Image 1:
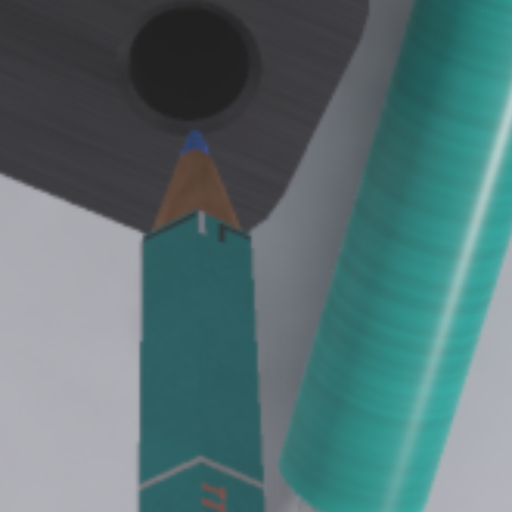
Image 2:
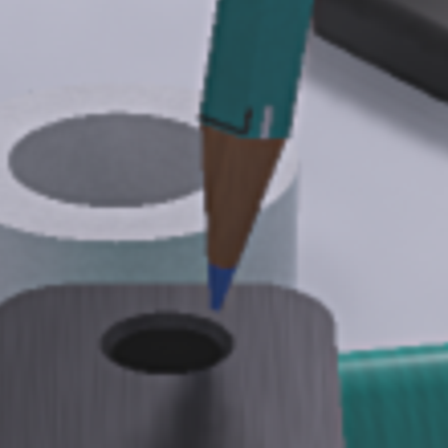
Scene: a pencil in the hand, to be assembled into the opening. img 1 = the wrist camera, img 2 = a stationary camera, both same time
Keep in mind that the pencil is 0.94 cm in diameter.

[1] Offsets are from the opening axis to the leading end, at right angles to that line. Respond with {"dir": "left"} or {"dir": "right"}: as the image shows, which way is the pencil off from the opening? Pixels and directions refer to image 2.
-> {"dir": "right"}

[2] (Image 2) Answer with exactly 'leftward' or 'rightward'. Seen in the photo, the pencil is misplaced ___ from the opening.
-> rightward

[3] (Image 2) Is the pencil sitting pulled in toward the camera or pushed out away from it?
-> Pushed out away from the camera, 3 mm.

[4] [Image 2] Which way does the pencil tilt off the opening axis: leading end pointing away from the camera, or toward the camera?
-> Toward

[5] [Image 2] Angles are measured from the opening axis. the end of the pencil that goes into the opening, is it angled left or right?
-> left

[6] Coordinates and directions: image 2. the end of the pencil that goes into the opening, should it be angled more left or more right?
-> right
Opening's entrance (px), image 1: (188, 68)
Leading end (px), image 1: (194, 134)
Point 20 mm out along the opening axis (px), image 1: (183, 164)
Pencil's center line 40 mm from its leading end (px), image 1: (200, 453)
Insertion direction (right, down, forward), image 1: [0.04, -0.31, 0.95]
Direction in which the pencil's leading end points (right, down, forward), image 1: [0.01, -0.47, 0.88]
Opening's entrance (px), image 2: (166, 343)
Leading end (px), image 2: (215, 308)
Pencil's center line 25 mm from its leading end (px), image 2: (258, 42)
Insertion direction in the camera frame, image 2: [-0.01, 0.90, 0.44]
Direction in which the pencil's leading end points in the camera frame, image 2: [-0.16, 0.92, 0.35]
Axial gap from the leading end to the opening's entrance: 2 mm
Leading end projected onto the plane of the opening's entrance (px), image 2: (215, 329)
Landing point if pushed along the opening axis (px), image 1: (195, 124)

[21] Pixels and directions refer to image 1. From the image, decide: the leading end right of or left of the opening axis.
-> Right

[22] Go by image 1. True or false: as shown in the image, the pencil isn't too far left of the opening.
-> True

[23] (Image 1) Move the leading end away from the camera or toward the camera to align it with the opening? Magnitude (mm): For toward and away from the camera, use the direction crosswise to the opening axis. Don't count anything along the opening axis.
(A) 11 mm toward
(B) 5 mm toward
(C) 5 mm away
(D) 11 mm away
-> B

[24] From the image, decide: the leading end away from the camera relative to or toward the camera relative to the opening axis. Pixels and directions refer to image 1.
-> Away
